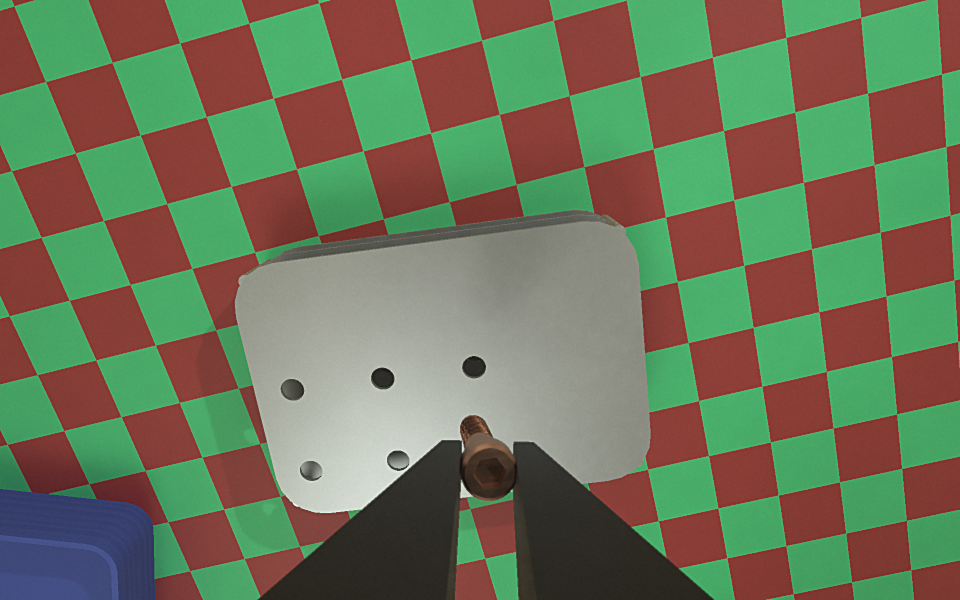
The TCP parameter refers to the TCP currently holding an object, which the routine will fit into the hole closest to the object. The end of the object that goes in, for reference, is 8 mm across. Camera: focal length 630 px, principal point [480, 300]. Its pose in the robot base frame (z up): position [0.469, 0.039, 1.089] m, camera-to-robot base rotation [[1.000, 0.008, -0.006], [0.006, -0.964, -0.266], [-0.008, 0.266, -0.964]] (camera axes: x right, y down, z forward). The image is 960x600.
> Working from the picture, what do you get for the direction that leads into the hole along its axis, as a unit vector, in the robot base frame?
[0.00, 0.00, -1.00]
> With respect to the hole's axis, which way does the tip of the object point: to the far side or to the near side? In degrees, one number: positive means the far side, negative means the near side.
+15
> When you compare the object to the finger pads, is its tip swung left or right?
left
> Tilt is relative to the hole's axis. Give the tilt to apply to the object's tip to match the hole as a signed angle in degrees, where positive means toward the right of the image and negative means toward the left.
+5°
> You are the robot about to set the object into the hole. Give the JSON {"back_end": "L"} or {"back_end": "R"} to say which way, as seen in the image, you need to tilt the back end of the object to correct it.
{"back_end": "L"}
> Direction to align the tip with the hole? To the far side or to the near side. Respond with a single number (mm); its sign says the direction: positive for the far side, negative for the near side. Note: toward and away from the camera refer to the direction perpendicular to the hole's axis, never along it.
-2
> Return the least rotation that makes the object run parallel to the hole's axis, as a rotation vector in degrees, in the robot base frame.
[15, -5, 0]
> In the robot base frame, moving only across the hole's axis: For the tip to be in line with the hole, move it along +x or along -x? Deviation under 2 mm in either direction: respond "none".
none
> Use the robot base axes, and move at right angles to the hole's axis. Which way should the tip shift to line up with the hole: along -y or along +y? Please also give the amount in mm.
2 mm +y
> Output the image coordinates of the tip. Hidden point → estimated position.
[473, 428]
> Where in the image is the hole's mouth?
[474, 367]
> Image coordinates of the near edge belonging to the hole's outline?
[474, 356]
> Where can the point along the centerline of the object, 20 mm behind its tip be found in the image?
[479, 444]
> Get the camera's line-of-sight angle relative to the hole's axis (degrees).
22
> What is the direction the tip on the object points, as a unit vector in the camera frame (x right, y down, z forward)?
[-0.09, 0.00, 1.00]
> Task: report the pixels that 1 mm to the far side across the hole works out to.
2.7
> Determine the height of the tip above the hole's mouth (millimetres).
42
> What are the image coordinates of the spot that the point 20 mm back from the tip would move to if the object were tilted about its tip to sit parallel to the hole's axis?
[471, 464]
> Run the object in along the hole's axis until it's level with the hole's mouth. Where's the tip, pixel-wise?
[475, 372]
